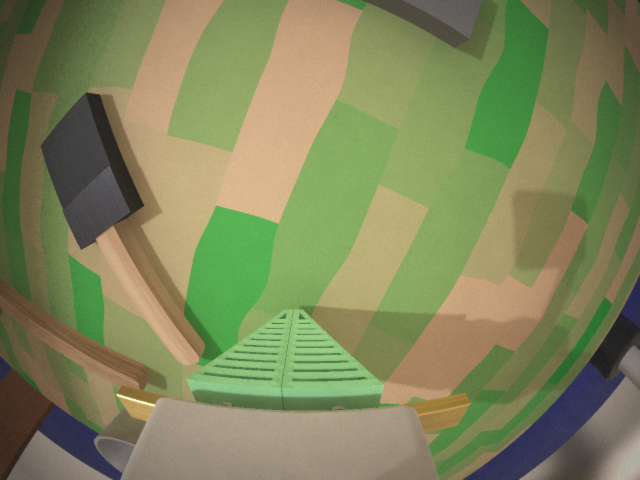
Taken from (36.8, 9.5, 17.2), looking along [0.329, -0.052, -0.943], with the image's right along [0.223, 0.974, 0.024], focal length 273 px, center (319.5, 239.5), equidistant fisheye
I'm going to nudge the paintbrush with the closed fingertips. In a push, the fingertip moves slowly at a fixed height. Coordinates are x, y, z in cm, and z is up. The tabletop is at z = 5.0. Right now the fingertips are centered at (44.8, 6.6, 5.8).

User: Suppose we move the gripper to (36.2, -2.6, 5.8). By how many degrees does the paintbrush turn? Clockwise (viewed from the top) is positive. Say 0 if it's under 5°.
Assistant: 0

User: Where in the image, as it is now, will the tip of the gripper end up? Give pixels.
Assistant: (95, 209)

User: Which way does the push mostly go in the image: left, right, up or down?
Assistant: left

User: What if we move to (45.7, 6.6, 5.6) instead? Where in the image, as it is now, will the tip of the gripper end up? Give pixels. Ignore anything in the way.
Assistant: (298, 331)
